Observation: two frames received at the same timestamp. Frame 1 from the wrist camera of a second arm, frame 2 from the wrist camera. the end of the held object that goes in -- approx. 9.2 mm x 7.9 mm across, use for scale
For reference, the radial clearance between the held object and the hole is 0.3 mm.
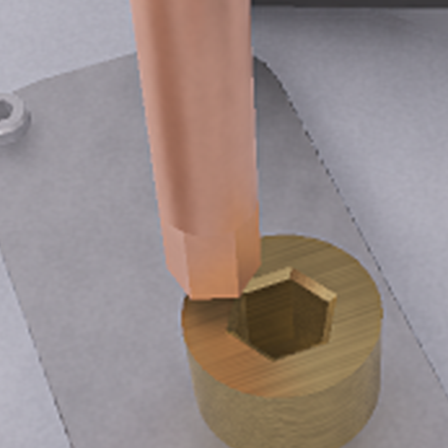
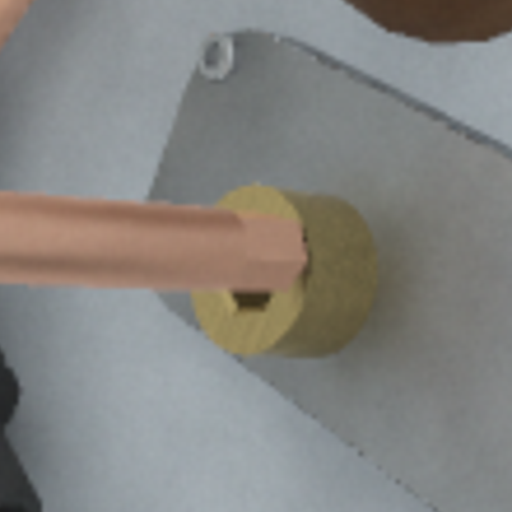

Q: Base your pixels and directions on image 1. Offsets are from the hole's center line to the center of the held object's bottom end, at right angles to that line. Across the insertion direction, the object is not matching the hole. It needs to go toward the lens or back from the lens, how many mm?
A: Toward the lens, 4.6 mm.

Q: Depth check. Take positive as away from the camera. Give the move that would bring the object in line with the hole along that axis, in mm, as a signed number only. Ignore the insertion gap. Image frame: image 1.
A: -4.6

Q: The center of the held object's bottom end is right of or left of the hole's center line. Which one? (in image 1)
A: left

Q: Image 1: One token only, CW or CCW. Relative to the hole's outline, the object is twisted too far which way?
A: CW

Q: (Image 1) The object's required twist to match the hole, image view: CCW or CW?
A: CCW

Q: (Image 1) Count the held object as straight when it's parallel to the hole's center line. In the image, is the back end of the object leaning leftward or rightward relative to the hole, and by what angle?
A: Rightward, 2°

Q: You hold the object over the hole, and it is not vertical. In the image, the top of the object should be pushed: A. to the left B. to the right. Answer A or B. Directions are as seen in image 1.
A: A

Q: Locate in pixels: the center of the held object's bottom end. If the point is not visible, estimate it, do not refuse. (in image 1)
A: [214, 269]

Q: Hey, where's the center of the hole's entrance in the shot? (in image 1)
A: [282, 313]

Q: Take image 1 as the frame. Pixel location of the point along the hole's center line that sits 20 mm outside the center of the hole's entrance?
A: [270, 168]

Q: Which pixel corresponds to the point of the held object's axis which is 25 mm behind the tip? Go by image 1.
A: [196, 68]

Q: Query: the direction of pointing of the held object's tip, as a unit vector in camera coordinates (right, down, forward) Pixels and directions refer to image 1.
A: [-0.03, 0.48, 0.87]

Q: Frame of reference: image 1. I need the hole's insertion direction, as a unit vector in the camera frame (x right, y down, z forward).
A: [0.01, 0.47, 0.88]

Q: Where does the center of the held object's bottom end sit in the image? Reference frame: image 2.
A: [282, 252]

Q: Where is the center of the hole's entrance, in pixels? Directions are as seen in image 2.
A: [247, 269]

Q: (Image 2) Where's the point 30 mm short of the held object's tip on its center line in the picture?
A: [76, 241]

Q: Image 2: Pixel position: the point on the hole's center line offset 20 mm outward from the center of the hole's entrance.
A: [119, 256]

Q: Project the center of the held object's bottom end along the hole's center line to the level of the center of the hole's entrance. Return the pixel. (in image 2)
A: [294, 254]

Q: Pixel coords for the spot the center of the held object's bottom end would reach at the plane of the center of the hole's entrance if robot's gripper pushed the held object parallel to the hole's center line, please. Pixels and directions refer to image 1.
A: [216, 282]
